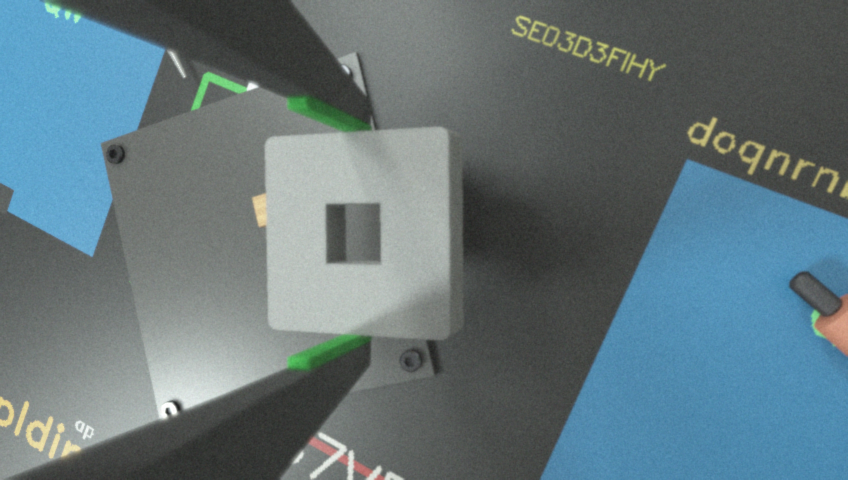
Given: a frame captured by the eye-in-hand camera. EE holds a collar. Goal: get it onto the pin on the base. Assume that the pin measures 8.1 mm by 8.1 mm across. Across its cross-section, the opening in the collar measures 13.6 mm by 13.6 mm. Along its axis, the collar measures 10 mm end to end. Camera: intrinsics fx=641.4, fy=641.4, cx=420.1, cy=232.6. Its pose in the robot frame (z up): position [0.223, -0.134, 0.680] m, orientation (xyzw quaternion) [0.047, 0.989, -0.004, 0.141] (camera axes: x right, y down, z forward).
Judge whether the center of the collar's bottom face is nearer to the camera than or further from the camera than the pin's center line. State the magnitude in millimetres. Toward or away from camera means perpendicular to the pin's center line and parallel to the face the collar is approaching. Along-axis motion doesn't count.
33 mm nearer
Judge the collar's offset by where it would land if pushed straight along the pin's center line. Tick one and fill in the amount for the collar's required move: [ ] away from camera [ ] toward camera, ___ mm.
Away from camera, 33 mm
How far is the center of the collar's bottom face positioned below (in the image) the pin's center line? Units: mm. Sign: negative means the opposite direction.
5
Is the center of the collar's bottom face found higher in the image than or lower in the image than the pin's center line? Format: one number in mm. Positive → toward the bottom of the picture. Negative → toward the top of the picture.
5
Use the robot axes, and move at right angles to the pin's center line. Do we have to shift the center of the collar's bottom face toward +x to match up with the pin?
Yes
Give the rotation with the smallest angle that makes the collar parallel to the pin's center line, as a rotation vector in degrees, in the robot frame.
[1, -5, 0]
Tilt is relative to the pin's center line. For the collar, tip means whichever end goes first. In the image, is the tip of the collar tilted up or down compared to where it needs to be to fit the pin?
up
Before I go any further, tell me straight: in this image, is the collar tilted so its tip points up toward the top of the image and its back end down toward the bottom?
Yes
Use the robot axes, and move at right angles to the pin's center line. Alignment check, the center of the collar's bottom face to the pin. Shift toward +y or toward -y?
-y
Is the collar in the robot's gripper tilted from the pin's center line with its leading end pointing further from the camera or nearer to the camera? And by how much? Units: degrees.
4° nearer
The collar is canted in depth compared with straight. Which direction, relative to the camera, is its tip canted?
Toward the camera
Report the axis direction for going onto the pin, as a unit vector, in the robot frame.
[0.00, 0.00, -1.00]
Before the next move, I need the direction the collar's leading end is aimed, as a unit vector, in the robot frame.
[-0.08, -0.02, -1.00]
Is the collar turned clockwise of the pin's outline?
Yes.
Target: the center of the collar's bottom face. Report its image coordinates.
(371, 232)
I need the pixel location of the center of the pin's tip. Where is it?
(268, 208)
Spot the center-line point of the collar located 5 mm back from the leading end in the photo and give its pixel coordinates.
(362, 233)
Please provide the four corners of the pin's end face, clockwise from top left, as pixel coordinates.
(252, 197), (278, 189), (285, 219), (258, 226)
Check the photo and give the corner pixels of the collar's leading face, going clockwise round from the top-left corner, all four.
(287, 141), (462, 131), (463, 332), (291, 322)
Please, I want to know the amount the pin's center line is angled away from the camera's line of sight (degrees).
30
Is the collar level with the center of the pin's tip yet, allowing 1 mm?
No
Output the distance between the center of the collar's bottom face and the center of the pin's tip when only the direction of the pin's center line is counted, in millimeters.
11
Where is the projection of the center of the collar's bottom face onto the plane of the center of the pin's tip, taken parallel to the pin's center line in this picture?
(386, 232)
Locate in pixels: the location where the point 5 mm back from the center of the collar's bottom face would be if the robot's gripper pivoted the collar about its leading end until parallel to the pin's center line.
(364, 232)
